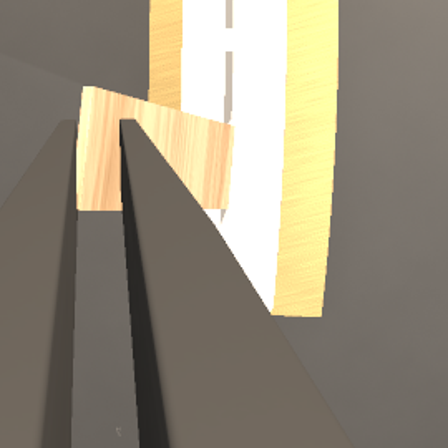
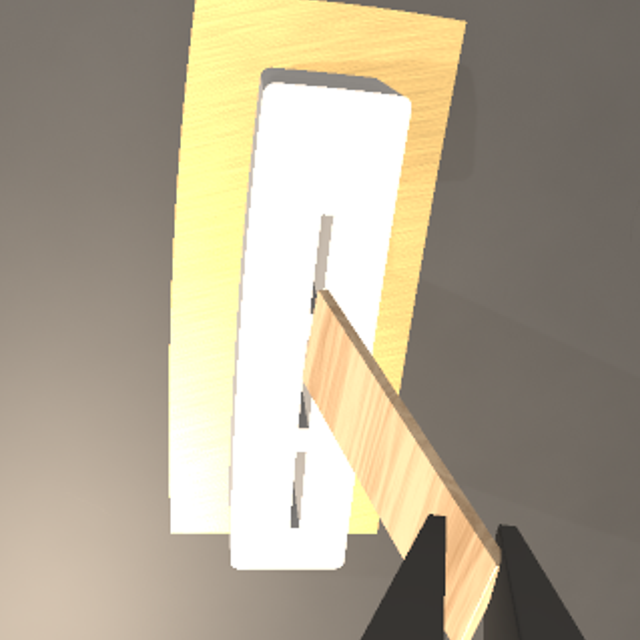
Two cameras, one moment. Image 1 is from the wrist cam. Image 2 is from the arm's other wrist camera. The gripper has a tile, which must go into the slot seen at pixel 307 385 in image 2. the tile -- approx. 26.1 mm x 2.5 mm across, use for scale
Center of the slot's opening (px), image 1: (228,91)
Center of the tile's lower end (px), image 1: (228,167)
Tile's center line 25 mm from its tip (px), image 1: (195,163)
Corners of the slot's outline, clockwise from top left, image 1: (225,51), (234,51), (232,130), (223,130)
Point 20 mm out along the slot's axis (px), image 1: (223,96)
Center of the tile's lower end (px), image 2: (313,335)
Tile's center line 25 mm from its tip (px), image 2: (354,402)
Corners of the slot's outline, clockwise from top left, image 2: (306,340), (318,340), (308,428), (298,428)
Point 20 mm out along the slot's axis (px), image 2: (314,421)
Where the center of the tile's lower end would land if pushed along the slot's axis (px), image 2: (308,307)
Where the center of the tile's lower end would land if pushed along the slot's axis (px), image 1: (233,156)
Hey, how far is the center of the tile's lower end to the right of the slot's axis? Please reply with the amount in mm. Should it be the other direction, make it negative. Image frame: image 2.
4
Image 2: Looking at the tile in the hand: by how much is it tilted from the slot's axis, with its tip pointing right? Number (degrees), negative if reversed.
-13
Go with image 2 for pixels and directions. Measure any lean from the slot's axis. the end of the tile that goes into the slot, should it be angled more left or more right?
right
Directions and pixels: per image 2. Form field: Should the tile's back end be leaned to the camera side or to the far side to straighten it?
The back end should be leaned 17° to the camera side.
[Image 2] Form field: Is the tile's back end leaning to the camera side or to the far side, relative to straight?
The back end leans 17° to the far side.
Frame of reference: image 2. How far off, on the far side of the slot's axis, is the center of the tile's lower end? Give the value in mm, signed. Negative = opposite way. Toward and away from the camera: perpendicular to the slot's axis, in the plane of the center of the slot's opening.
-22
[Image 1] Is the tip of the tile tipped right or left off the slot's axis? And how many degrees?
17 deg right
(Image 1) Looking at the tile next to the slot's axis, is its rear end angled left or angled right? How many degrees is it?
17 deg left
